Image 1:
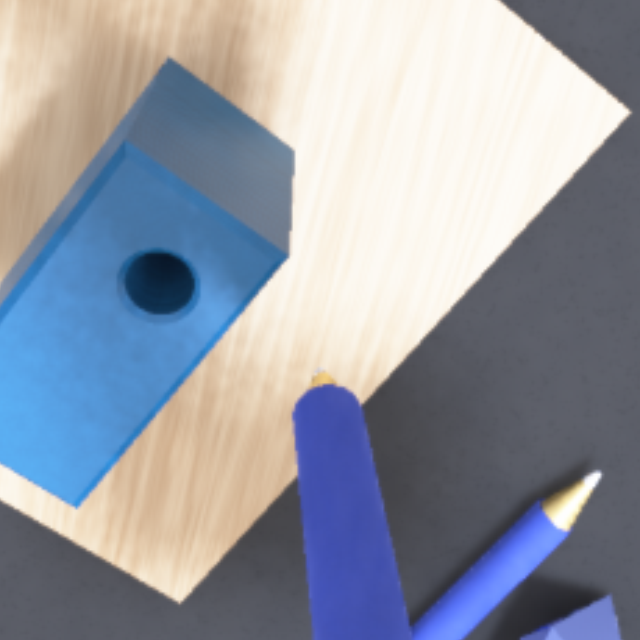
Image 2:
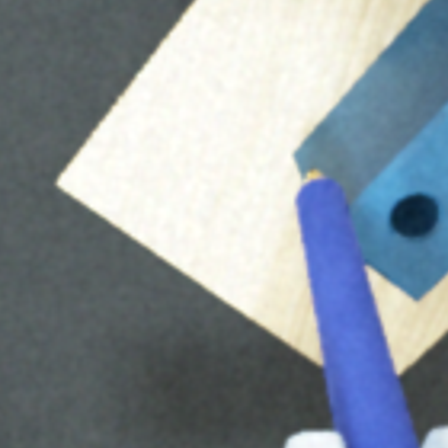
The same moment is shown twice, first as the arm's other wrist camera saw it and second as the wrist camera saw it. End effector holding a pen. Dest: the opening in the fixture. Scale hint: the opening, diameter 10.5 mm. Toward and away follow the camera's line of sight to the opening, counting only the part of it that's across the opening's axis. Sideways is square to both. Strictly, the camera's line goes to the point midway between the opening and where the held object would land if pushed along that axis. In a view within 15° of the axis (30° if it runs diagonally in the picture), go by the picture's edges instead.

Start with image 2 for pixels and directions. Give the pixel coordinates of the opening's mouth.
[416, 218]
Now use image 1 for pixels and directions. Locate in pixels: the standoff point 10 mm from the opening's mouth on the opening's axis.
[149, 316]
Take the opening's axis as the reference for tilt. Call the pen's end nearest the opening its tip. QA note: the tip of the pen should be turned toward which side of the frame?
Right
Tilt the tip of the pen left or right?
Right
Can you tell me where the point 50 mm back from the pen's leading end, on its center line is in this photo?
[352, 573]
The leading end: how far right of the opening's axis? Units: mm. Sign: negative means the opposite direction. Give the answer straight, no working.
25.7
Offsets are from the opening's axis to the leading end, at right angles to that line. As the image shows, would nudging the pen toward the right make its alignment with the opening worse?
Yes
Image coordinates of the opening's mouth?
[158, 286]
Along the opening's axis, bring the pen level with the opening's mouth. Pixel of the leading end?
[320, 359]
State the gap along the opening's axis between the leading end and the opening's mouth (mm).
3.0 mm
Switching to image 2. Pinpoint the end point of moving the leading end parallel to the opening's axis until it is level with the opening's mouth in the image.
[310, 165]
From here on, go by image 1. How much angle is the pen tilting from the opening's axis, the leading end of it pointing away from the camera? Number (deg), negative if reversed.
4
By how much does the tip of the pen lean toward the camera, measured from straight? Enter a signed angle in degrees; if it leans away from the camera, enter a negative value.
-4°
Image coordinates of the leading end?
[320, 369]
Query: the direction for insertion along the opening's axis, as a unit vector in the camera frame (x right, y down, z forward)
[-0.04, -0.39, 0.92]
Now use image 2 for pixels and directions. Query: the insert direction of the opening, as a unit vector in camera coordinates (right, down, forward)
[0.02, -0.48, 0.88]
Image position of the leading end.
[312, 170]
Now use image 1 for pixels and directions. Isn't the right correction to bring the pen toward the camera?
Yes
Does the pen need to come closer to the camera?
Yes.
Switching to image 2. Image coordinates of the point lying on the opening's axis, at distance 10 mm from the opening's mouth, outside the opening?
[429, 237]
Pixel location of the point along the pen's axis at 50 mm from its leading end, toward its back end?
[342, 297]
